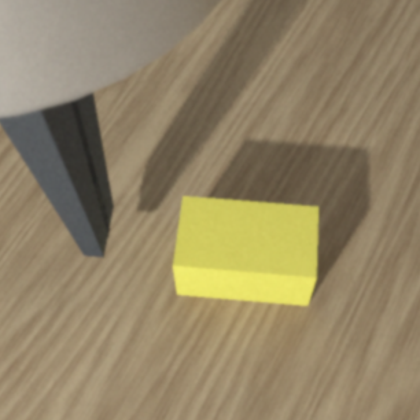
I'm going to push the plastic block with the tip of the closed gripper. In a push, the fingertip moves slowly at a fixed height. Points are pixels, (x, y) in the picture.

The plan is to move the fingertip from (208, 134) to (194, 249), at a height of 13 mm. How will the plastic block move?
It slides, and turns counterclockwise by about 45° (seen from above).
